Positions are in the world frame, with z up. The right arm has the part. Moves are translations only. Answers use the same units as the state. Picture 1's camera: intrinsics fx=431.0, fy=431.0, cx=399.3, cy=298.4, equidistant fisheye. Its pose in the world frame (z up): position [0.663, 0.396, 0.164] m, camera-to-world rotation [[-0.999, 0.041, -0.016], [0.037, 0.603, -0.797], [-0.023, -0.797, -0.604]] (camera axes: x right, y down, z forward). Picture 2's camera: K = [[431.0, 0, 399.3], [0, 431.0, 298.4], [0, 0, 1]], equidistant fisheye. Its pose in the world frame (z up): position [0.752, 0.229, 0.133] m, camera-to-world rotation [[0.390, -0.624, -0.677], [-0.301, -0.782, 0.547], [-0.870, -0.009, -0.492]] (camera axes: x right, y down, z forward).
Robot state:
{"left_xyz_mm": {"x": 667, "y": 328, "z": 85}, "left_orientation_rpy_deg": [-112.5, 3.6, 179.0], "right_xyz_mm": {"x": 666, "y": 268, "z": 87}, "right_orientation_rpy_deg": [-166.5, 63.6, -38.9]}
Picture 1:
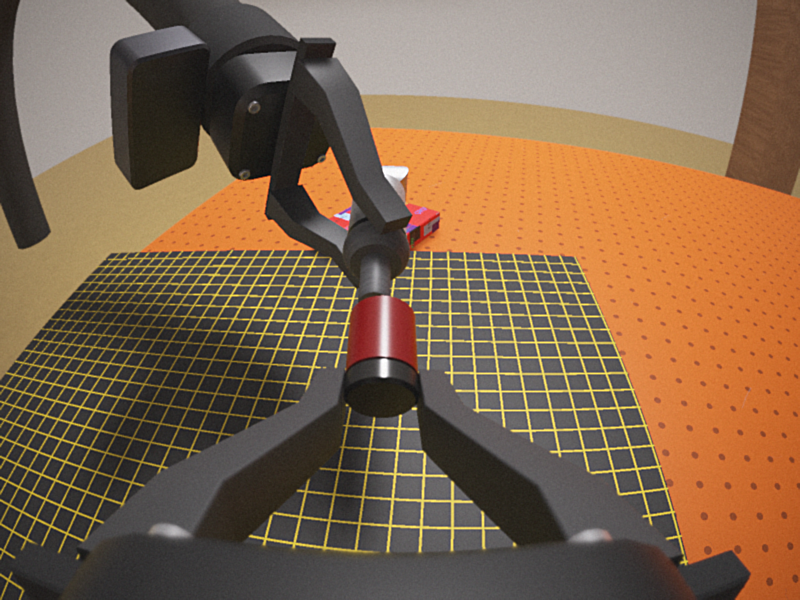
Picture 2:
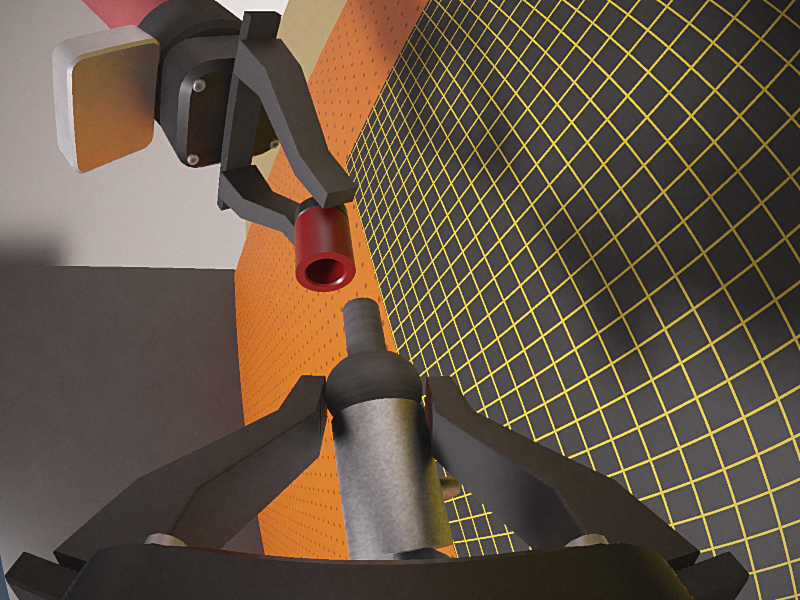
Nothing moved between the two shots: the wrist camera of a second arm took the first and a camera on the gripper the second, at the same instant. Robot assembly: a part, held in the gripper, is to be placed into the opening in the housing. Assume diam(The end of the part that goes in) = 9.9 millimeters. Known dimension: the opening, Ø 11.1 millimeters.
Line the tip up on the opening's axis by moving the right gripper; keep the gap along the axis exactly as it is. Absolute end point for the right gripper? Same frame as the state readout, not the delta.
{"x": 663, "y": 269, "z": 95}
